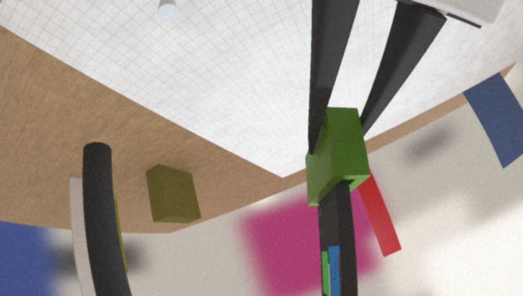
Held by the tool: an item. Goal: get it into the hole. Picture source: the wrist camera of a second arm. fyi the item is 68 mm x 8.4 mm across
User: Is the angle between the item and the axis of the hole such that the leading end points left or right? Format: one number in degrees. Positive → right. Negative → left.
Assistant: -1

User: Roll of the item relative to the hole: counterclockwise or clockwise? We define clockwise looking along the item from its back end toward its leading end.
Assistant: counterclockwise

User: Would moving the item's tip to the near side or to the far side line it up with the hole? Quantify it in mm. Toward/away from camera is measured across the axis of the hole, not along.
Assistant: Hard to tell from this view: somewhere between 2.0 mm to the near side and 11.0 mm to the far side. I'd look again from closer, or from another side.

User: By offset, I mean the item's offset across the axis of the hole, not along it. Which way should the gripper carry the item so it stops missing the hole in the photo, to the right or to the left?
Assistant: It should carry it to the right.

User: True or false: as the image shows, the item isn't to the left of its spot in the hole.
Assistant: False

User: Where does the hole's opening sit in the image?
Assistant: (333, 194)

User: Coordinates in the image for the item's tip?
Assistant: (330, 196)

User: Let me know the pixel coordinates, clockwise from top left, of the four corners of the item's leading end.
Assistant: (336, 183), (348, 182), (326, 205), (317, 206)

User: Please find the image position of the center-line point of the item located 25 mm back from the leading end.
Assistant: (333, 232)

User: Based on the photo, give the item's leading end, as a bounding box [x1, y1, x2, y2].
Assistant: [317, 182, 348, 206]

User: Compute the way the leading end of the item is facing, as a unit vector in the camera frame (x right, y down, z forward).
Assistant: [-0.02, -0.91, 0.42]

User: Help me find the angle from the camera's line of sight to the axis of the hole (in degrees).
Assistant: 77 degrees

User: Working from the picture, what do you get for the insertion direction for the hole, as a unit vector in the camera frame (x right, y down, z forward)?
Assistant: [0.00, -0.91, 0.42]

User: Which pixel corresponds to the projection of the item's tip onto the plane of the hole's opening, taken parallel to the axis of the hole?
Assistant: (329, 193)
